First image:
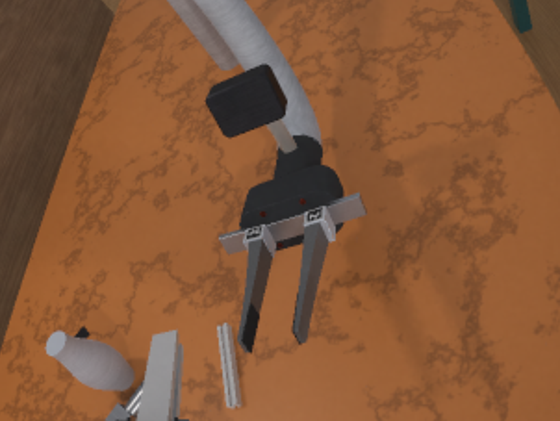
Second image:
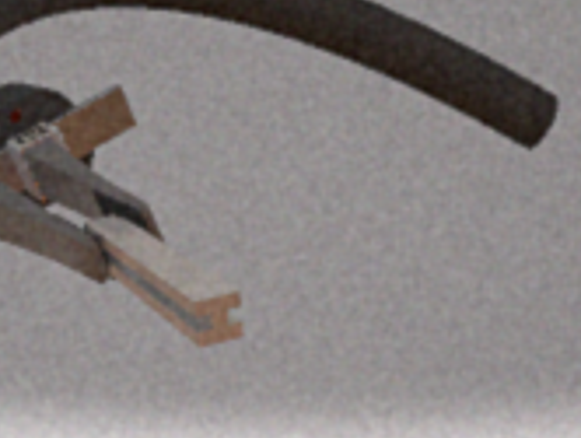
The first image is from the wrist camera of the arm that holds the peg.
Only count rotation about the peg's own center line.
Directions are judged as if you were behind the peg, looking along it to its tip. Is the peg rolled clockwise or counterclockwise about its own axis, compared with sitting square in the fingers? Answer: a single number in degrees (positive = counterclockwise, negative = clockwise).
17.5
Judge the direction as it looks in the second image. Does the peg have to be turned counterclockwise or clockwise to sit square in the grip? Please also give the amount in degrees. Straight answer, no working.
17.5° counterclockwise
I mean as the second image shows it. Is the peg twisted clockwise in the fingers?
yes
